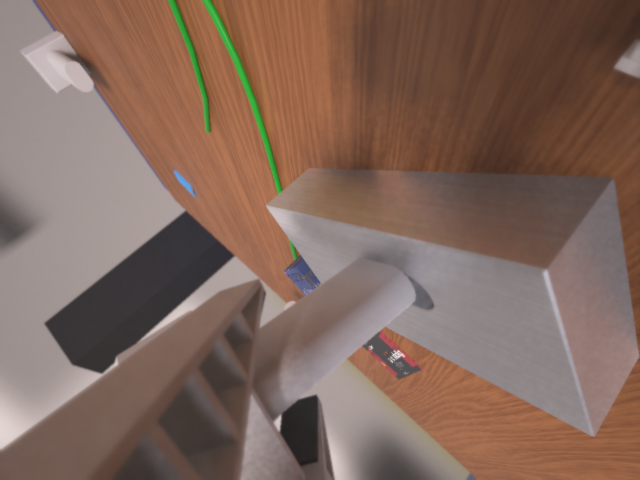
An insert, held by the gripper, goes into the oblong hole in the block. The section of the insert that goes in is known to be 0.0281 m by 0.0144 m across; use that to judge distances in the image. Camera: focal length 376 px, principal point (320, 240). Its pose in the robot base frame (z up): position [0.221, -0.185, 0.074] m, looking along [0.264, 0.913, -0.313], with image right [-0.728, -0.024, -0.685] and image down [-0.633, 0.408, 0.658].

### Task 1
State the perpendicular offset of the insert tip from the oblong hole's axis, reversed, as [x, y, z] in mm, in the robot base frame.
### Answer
[-3.5, 1.6, 0.0]
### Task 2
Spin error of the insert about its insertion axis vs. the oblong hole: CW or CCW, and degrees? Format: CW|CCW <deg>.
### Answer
CCW 3.7
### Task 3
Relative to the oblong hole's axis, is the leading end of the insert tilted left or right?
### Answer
right
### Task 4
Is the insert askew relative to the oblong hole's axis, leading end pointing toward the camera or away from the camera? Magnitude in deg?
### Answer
away, 7.9°
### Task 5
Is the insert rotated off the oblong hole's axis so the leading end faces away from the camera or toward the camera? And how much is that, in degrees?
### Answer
away, 7.9°
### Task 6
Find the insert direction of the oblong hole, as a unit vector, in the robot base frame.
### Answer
[0.00, 0.00, -1.00]
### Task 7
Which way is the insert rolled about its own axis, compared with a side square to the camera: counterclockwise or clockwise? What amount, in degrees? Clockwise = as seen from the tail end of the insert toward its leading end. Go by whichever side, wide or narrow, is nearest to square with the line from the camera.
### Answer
clockwise, 34.0°
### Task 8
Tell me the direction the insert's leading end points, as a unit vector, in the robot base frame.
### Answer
[-0.14, 0.15, -0.98]
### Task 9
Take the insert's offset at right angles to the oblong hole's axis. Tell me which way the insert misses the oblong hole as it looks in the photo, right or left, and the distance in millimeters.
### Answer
Left, 3.6 millimeters
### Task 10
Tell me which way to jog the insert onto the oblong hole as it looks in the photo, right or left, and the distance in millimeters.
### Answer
Right, 3.6 millimeters
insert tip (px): (383, 279)
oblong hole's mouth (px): (393, 284)
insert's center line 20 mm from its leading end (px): (337, 314)
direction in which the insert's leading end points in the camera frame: [0.77, -0.50, 0.40]
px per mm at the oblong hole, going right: 3.1
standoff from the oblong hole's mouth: 1.7 mm
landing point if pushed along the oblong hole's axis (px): (386, 276)
